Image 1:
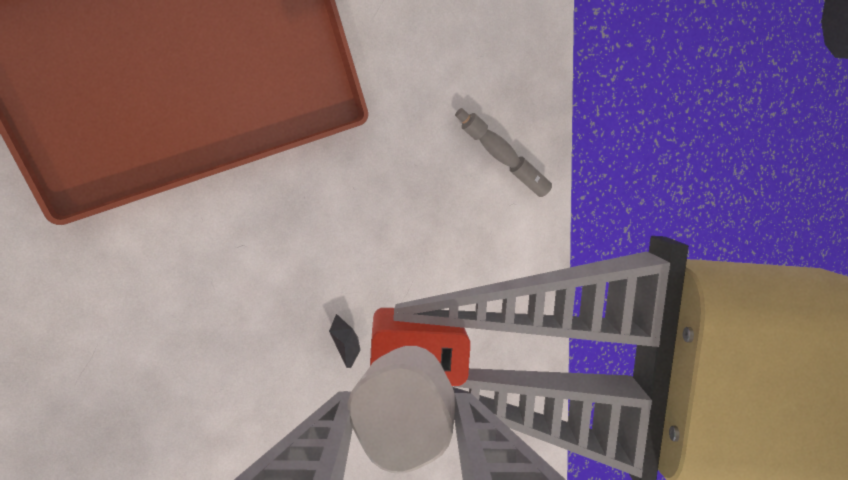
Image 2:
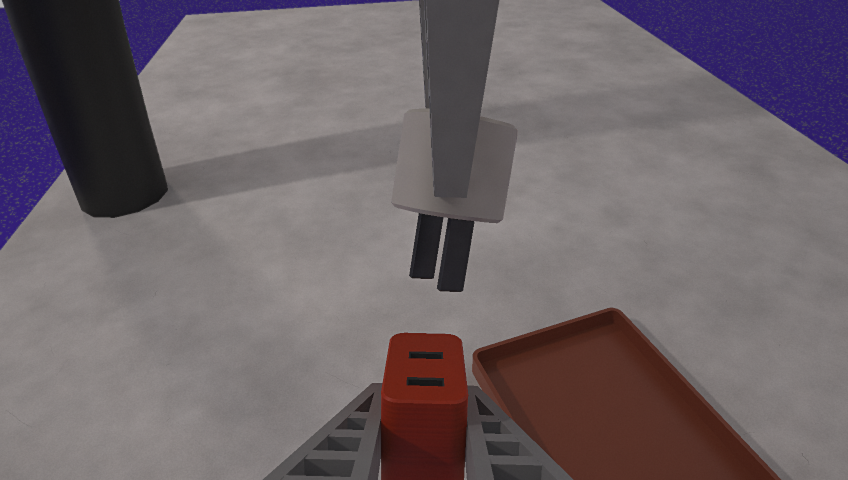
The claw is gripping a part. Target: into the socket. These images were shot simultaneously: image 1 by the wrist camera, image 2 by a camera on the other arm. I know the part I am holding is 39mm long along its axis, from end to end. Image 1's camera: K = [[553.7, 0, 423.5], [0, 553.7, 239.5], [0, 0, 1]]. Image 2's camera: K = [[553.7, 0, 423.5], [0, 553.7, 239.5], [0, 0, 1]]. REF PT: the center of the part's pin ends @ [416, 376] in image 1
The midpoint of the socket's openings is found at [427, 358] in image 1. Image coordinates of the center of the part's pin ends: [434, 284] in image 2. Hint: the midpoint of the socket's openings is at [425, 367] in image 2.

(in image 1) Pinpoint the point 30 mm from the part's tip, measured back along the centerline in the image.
[403, 407]

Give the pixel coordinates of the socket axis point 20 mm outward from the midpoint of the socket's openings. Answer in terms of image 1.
[432, 383]

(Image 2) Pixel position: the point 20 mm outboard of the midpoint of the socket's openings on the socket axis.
[427, 288]

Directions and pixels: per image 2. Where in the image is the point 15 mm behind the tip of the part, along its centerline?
[444, 222]

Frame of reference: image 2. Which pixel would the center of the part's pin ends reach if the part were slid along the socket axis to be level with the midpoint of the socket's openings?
[432, 358]

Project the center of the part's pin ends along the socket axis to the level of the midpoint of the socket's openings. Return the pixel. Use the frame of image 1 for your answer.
[413, 353]

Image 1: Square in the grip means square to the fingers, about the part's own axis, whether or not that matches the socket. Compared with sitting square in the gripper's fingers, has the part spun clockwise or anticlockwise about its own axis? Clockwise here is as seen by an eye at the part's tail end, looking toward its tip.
Anticlockwise

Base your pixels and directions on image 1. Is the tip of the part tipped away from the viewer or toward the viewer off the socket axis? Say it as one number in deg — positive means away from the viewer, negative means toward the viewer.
9

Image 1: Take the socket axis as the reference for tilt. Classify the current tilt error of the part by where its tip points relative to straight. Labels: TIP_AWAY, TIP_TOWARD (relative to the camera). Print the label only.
TIP_AWAY

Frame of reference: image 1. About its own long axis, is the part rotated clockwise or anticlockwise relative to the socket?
Anticlockwise

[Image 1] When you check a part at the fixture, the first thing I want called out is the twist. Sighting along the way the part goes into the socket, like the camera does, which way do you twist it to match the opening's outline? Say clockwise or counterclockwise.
clockwise

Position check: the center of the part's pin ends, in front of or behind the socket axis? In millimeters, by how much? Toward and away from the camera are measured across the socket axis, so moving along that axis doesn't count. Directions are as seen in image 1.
In front, 2.7 mm

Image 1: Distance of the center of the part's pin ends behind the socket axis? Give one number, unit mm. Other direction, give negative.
-2.7

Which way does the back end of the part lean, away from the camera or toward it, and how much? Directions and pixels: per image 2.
Away from the camera, 10 degrees.

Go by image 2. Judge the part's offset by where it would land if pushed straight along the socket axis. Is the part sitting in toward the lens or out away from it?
out

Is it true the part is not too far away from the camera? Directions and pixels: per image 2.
No
